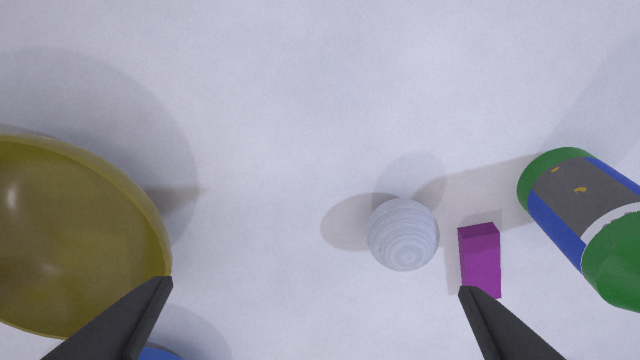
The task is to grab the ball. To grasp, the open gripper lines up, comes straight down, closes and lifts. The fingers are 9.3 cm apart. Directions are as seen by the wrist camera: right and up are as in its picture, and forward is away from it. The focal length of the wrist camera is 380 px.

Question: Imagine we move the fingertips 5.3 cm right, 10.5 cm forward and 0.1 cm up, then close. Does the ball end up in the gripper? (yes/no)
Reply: yes

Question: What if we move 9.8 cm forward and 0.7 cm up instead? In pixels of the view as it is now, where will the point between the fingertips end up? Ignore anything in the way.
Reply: (317, 225)
